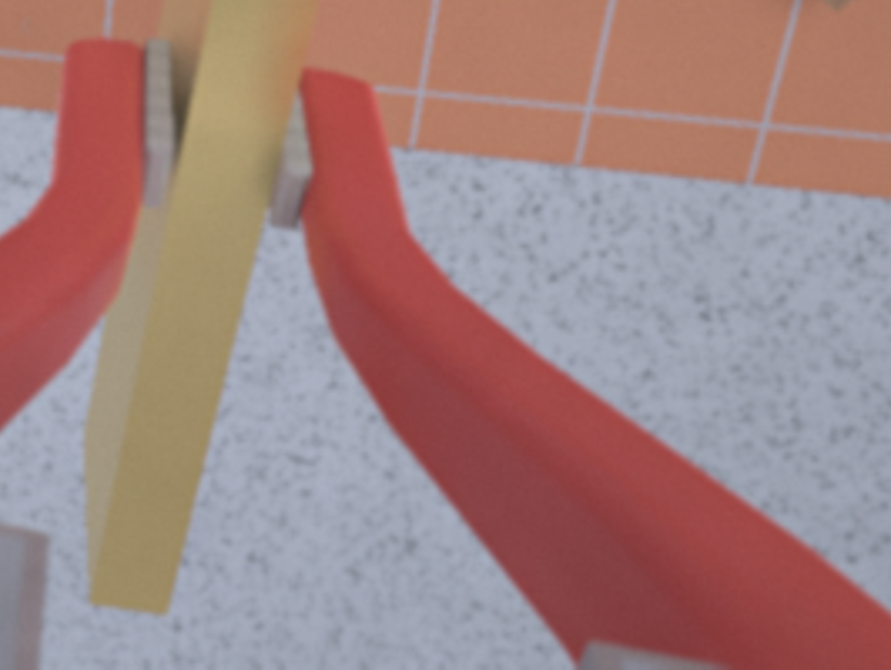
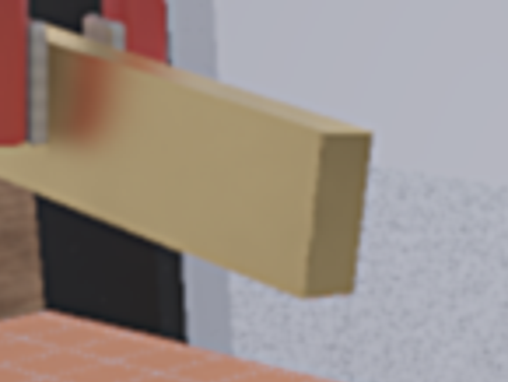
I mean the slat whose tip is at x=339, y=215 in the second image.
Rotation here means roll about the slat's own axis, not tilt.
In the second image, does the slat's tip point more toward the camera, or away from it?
Toward

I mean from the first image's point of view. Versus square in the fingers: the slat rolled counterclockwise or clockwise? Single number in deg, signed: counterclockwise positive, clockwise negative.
4

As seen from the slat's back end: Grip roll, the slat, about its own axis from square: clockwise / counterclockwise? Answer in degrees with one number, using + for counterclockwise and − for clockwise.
4
